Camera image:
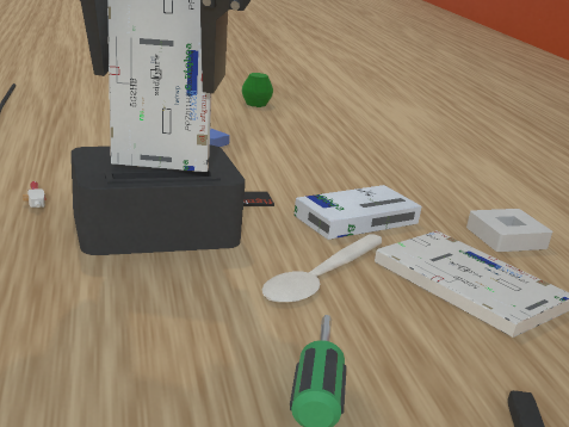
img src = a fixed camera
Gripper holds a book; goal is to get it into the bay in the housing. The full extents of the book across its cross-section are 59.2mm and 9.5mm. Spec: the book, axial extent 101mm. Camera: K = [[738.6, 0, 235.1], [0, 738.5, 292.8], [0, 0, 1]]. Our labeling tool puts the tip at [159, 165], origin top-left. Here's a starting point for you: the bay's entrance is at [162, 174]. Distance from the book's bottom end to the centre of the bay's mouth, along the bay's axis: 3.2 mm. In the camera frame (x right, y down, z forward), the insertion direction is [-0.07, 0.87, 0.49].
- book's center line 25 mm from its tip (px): [160, 125]
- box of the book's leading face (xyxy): [110, 159, 208, 172]
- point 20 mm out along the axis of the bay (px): [163, 142]
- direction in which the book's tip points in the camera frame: [-0.06, 0.89, 0.46]
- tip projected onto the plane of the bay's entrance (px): [159, 170]
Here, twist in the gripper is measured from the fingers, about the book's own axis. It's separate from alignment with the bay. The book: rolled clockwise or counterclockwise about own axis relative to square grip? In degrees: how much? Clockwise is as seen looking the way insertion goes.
10° counterclockwise
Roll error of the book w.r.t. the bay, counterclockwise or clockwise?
clockwise
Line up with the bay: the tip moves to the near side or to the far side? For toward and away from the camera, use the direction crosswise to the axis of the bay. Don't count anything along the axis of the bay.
near side
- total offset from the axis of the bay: 7.0 mm
